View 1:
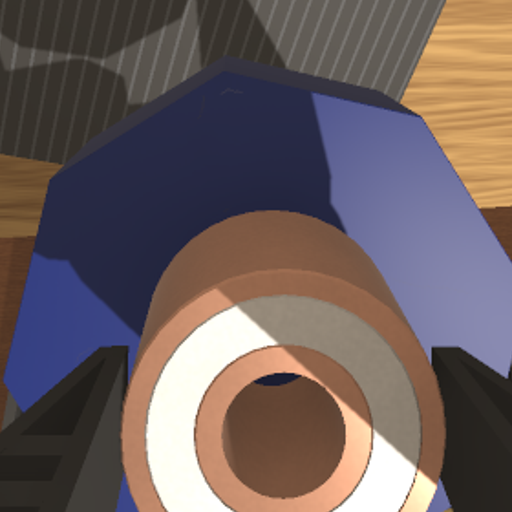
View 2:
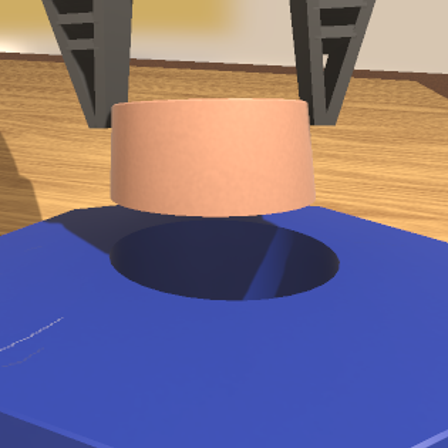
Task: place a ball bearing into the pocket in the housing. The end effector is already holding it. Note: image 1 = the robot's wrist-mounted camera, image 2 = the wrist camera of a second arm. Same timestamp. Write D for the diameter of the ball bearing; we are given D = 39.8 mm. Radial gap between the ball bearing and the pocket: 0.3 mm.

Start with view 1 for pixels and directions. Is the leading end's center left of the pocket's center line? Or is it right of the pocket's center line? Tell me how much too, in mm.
left, 1.2 mm
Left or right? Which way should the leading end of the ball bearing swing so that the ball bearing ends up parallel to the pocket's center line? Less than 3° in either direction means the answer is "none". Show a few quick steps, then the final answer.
Leading end at (272, 337)
10 mm back along its center line: (278, 387)
If it were straight, that would be at (278, 388)
The difference has a component of 0.1 px left
At about 7.33 px/mm, that's 0.1 / 7.33 = 0.0 mm
Its rear end leans asin(0.0 / 10) = 0° that way
Answer: none
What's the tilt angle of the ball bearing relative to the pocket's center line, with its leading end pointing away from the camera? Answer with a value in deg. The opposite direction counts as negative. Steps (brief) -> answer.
If it were straight, the ball bearing would be seen about 35° from end-on
It's seen about 34° from end-on
Its rear end leans 35 - 34 = 1° closer to the camera, so its leading end points farther from the camera
Answer: 1
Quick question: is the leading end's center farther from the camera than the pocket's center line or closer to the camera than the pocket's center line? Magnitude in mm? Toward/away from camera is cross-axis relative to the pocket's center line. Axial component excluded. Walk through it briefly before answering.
View 1: leading end at (272, 337), pocket at (278, 329)
View 2: leading end at (210, 193), pocket at (220, 248)
Let g be the gap along the axis, d the offset away from view 1's camera, and s the offset to the right in view 1
s ≈ -1.2 mm
In view 1 it looks 1.0 mm out along the axis: 0.56 g + 0.83 d + 0.01 s = 1.0
In view 2 it looks 9.8 mm out along the axis: 0.95 g - 0.3 d + 0.02 s = 9.8
Solving: g = 8.8 mm, d = -4.7 mm
Answer: closer, 4.7 mm
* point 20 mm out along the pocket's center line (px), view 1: (292, 429)
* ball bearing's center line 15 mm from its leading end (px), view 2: (207, 117)
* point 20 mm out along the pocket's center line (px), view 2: (216, 136)
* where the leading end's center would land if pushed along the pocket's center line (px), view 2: (211, 240)
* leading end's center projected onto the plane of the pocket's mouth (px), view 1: (267, 302)
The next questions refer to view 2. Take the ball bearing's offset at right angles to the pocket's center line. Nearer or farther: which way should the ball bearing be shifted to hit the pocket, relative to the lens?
Nearer
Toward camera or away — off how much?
4.7 mm away from the camera.
